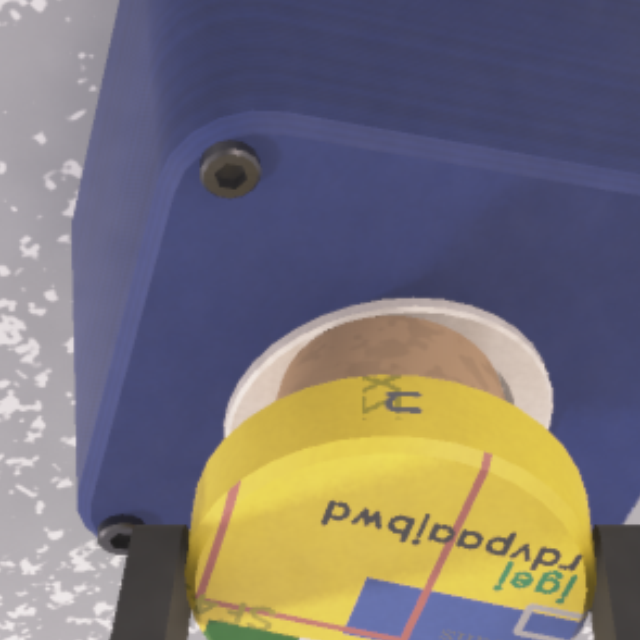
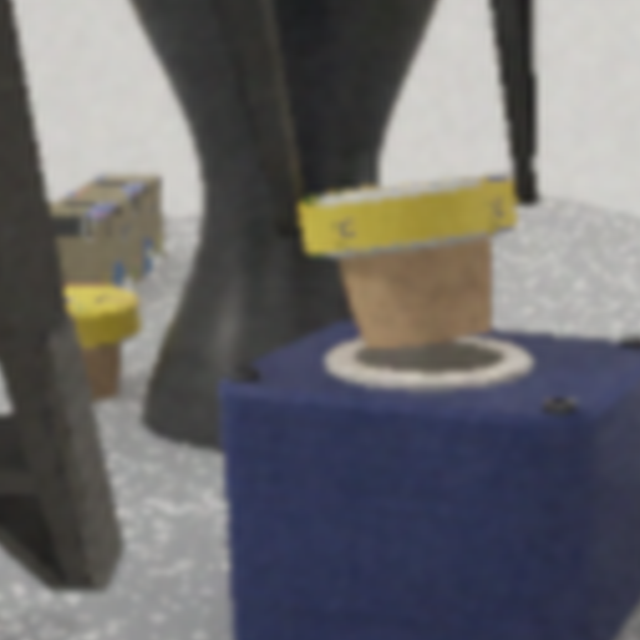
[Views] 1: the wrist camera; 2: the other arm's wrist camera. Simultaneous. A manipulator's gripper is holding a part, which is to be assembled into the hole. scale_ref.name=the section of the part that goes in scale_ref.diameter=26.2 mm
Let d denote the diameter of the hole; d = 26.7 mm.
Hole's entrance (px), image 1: (391, 432)
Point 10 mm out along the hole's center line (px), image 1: (406, 504)
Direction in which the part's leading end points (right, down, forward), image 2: [0.12, 0.96, 0.27]
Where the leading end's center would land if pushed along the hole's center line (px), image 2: (428, 347)

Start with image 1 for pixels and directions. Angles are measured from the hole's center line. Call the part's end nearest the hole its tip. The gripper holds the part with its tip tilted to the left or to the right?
The tip is tilted to the right.

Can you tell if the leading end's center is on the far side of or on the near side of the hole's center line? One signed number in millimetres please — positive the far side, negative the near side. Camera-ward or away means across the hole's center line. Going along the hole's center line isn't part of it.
-6.5

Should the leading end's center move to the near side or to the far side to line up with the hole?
Far side
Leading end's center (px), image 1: (390, 404)
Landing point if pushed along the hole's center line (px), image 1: (387, 389)
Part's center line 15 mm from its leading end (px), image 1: (390, 509)

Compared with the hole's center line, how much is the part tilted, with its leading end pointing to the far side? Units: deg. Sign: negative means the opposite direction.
7

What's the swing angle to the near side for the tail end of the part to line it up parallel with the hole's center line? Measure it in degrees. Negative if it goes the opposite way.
-7
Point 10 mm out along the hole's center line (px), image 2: (429, 298)
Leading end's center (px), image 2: (428, 335)
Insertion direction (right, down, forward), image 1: [-0.15, -0.73, 0.67]
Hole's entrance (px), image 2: (429, 356)
